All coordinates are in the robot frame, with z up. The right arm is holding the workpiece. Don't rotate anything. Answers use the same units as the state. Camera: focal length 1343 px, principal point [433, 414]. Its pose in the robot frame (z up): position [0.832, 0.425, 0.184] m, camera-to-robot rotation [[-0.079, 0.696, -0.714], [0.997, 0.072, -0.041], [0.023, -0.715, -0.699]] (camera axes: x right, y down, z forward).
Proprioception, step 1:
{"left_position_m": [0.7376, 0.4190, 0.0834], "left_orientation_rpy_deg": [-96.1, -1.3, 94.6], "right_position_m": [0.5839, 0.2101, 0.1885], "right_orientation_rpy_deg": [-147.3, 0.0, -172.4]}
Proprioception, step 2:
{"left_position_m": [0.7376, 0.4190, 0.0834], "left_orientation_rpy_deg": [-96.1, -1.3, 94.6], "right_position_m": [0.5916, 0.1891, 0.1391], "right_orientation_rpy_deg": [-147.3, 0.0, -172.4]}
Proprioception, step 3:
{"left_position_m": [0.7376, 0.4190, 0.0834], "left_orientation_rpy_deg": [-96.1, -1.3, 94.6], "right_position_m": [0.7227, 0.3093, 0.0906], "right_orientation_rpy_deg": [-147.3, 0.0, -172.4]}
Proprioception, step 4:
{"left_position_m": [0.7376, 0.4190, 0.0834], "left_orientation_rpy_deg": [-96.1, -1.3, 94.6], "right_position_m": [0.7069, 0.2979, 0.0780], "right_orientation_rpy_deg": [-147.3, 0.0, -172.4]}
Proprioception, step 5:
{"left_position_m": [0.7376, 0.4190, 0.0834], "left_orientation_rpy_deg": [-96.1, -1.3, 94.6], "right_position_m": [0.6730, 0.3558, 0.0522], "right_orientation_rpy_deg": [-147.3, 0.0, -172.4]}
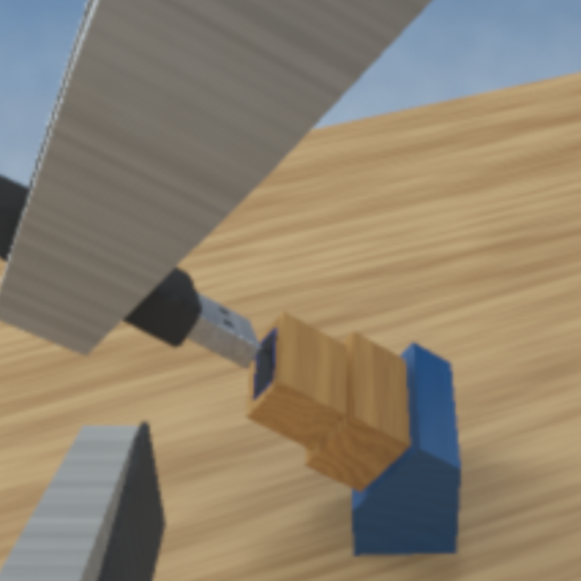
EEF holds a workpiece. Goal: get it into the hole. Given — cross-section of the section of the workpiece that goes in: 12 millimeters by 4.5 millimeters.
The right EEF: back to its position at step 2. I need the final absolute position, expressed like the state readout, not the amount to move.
[0.5916, 0.1891, 0.1391]
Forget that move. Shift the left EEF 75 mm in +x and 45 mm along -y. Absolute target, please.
[0.8126, 0.3740, 0.0834]
